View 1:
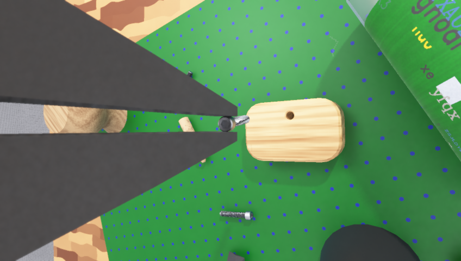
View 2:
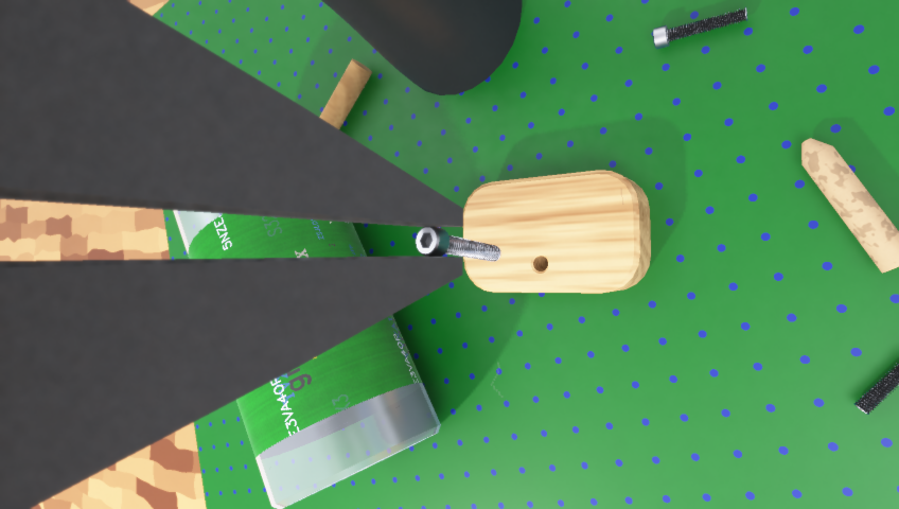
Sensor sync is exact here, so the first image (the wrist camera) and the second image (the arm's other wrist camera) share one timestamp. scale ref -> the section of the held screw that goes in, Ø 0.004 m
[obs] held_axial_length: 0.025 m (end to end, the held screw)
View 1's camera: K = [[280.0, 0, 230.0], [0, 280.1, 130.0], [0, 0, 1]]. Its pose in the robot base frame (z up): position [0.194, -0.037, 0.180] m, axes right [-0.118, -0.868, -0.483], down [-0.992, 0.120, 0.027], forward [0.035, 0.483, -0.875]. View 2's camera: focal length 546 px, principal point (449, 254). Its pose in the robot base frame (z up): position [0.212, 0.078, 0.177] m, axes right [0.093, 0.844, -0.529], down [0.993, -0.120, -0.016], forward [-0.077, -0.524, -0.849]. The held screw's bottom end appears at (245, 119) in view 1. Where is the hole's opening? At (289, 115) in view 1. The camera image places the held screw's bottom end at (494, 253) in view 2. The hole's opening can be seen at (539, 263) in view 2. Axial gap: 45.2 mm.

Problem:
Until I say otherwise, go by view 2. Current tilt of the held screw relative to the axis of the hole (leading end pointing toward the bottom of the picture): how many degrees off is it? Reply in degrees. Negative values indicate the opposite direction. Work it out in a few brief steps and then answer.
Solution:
Leading end at (494, 253)
20 mm back along its center line: (441, 243)
If it were straight, that would be at (450, 251)
The difference has a component of 8.5 px toward the top of the picture
At about 4.82 px/mm, that's 8.5 / 4.82 = 1.8 mm
Its rear end leans asin(1.8 / 20) = 5° that way, so its leading end points toward the bottom of the picture
Final answer: 5
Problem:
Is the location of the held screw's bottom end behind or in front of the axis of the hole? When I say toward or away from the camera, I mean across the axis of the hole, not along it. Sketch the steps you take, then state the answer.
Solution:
View 2: leading end at (494, 253), hole at (539, 263)
View 1: leading end at (245, 119), hole at (289, 115)
Let g be the gap along the axis, d the offset away from view 2's camera, and s the offset downward in view 2
s ≈ -2.5 mm
In view 2 it looks 10.6 mm out along the axis: 0.38 g + 0.92 d + 0.02 s = 10.6
In view 1 it looks 19.9 mm out along the axis: 0.29 g - 0.95 d + 0.07 s = 19.9
Solving: g = 45.5 mm, d = -7.2 mm
Final answer: In front
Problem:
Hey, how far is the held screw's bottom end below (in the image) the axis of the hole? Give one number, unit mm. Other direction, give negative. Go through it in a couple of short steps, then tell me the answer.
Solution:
Leading end at (494, 253), hole at (539, 263)
Gap along the axis ≈ 45.2 mm
Pushed straight in, it lands at (562, 256)
Its miss has a component of 7.9 px toward the top of the picture
Scale that way ≈ 3.22 px/mm
Offset = 7.9 / 3.22 = 2.5 mm
Final answer: -2.5
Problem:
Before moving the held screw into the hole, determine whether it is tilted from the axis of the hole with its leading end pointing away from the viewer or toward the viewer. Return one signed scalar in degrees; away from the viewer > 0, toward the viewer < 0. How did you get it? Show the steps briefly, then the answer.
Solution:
If it were straight, the held screw would be seen about 27° from end-on
It's seen about 34° from end-on
Its rear end leans 34 - 27 = 7° away from the viewer, so its leading end points toward the viewer
Final answer: -7
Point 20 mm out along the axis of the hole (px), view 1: (278, 114)
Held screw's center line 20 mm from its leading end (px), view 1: (229, 123)
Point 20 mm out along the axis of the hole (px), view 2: (512, 263)
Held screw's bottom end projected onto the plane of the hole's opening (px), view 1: (278, 119)
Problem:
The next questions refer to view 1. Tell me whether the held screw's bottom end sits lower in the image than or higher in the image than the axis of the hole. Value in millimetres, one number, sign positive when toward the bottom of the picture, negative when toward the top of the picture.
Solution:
2.8
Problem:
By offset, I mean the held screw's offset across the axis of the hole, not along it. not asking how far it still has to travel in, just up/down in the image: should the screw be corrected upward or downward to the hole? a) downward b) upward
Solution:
b
